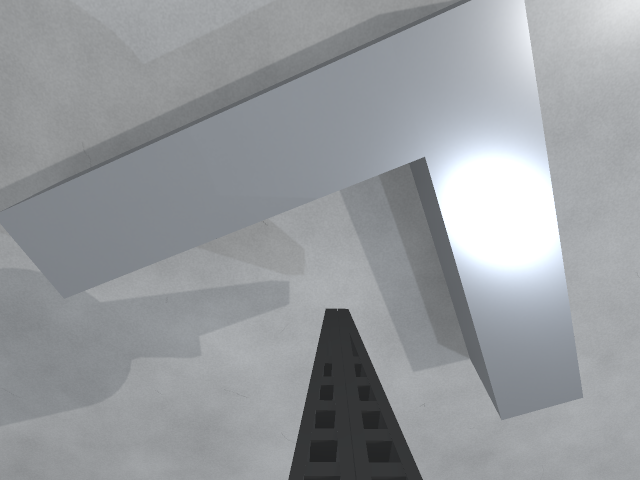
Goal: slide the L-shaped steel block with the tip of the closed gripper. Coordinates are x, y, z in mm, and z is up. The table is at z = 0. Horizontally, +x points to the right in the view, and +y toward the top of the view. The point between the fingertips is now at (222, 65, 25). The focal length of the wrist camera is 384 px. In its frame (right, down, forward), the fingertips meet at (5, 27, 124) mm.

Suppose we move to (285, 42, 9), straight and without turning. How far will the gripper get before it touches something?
About 44 mm
